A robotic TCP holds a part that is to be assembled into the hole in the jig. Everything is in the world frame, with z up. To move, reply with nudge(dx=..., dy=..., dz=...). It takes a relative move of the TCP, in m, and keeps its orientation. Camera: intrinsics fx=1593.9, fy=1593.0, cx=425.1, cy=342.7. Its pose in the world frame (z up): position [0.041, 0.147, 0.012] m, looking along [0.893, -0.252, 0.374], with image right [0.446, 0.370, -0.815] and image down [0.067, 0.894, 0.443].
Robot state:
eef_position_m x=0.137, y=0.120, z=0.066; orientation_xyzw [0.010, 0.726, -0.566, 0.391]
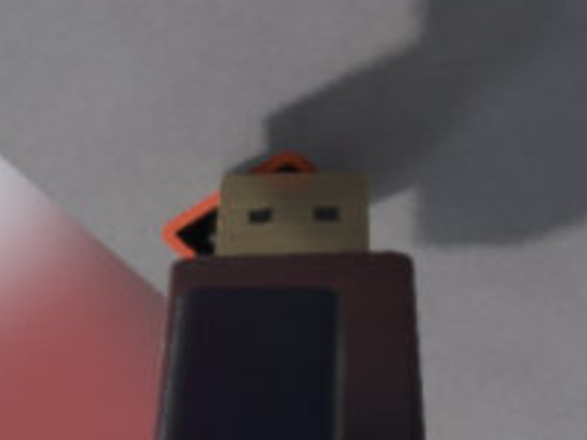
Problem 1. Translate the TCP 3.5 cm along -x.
nudge(dx=-0.035, dy=0.000, dz=0.000)

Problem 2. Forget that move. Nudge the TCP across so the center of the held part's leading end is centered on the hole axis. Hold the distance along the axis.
nudge(dx=0.000, dy=0.000, dz=0.005)
